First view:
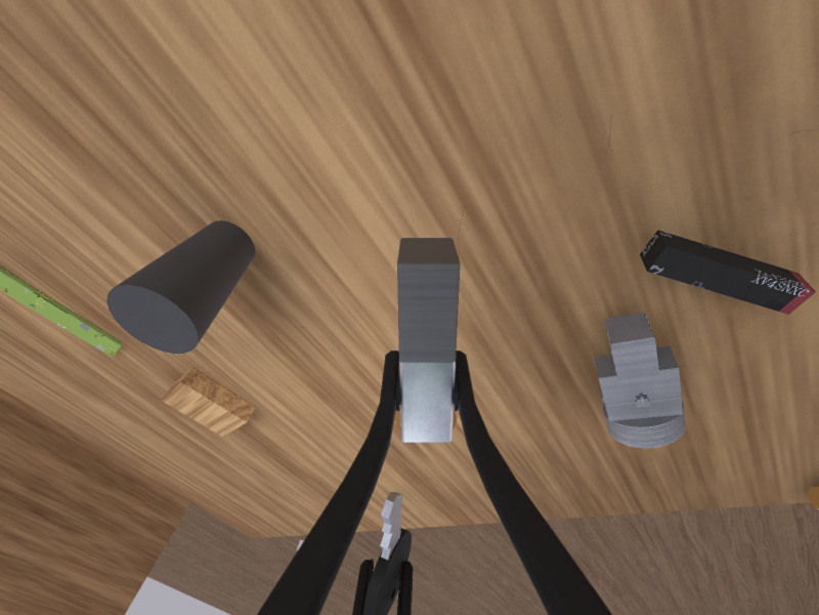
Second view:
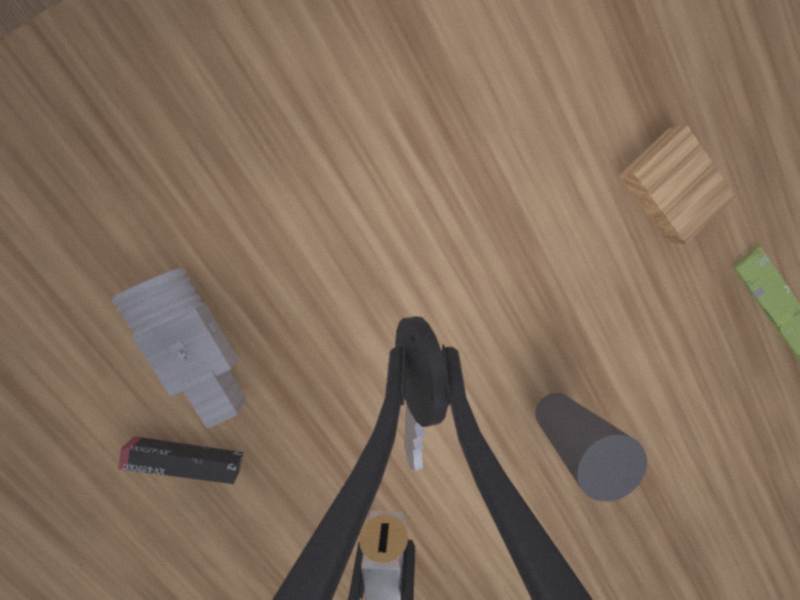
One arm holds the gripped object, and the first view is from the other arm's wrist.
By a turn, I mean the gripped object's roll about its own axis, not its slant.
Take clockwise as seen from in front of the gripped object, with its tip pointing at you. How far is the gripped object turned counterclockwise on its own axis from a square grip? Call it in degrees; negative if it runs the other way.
-21
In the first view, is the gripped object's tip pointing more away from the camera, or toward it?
Toward
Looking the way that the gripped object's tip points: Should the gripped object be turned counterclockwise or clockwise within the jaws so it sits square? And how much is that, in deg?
21 degrees clockwise
